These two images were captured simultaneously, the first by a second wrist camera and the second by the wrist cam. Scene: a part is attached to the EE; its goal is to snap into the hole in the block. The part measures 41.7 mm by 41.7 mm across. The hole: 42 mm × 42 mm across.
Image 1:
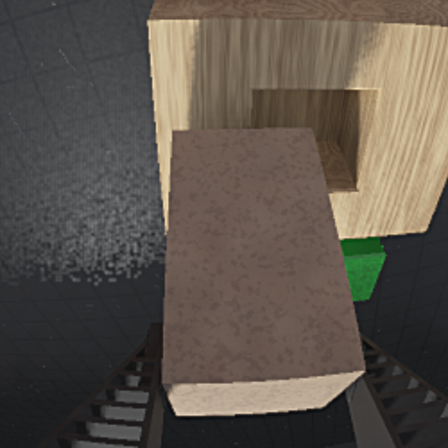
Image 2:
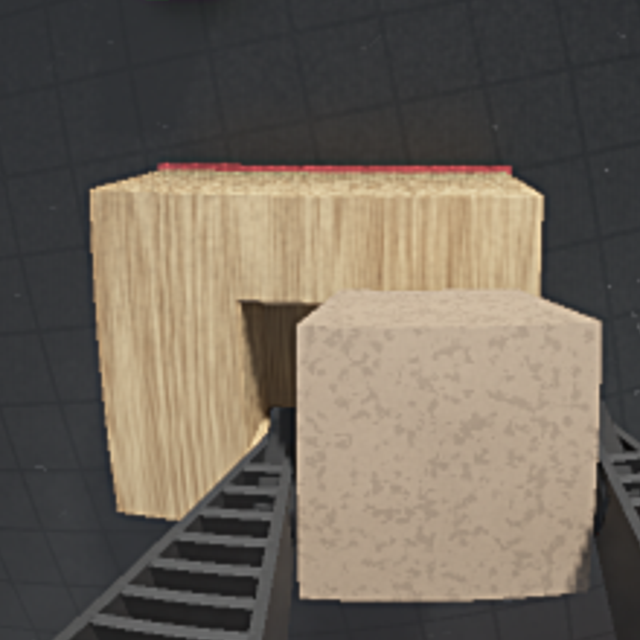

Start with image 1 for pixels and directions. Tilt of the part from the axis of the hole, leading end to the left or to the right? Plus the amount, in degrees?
3 degrees right
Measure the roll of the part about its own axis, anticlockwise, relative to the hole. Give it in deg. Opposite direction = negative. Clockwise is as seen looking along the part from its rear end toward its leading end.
0
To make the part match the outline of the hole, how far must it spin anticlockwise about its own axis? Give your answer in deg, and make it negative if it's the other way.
0
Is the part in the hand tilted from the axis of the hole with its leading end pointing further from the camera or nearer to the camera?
Nearer
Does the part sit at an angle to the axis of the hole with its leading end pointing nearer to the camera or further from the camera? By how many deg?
10 degrees nearer
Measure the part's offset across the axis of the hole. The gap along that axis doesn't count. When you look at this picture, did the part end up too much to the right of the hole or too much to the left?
left
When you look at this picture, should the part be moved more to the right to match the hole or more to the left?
right
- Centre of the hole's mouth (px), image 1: [310, 145]
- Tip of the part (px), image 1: [239, 174]
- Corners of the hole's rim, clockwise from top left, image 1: [252, 91], [379, 91], [357, 189], [246, 194]
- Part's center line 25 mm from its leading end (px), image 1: [245, 239]
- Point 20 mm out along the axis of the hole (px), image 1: [323, 183]
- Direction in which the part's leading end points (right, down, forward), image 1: [-0.03, -0.69, 0.73]
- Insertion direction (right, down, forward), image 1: [-0.03, -0.54, 0.84]
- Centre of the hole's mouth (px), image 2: [326, 385]
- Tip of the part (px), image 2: [428, 376]
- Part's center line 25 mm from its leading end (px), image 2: [433, 399]
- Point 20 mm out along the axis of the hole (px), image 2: [318, 419]
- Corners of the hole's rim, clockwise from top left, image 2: [239, 303], [412, 307], [410, 460], [247, 454]
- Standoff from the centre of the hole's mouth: 7.4 mm
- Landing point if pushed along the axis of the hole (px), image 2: [427, 365]
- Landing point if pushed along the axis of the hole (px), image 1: [238, 160]
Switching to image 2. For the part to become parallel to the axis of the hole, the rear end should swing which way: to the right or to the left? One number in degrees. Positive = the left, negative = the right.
-1
